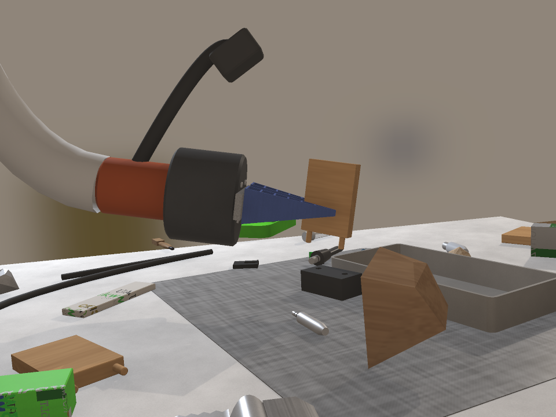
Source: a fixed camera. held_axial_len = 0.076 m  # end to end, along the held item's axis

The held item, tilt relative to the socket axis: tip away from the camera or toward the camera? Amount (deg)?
toward, 2°

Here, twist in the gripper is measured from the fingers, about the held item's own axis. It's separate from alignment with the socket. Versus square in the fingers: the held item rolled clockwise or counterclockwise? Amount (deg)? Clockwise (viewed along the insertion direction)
clockwise, 28°

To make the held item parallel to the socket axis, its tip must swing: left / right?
right

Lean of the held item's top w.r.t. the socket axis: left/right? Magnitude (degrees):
right, 9°

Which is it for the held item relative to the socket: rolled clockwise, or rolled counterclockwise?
counterclockwise

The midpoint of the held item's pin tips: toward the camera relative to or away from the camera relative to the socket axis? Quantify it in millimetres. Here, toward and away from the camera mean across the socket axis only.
Hard to tell from this view: somewhere between 9 mm toward and 6 mm away. A closer look or another angle would help.
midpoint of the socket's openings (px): [331, 271]
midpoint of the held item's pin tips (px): [324, 245]
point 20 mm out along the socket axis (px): [330, 249]
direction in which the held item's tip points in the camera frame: [-0.11, 0.99, 0.11]

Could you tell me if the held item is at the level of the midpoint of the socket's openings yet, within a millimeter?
no
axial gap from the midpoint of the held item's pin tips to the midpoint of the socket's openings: 24 mm
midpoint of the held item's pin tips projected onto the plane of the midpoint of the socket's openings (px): [325, 271]
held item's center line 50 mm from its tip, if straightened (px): [322, 190]
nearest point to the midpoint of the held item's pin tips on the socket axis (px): [330, 245]
